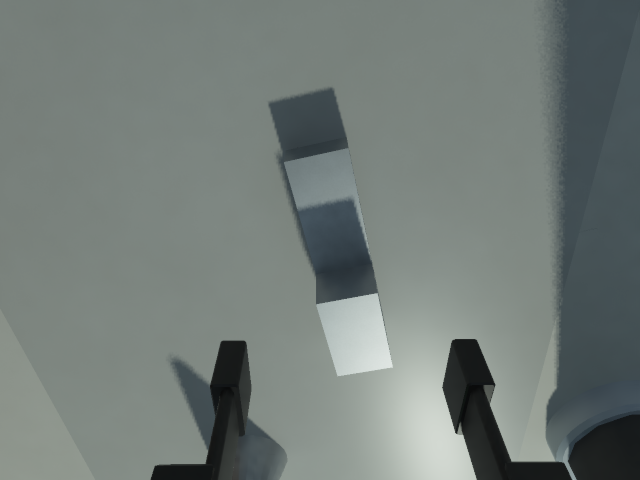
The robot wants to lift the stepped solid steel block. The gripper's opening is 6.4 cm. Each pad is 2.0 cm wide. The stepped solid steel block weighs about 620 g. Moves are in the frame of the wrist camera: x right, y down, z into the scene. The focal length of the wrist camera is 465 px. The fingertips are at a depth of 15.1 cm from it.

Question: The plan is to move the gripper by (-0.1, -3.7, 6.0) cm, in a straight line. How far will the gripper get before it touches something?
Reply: All the way
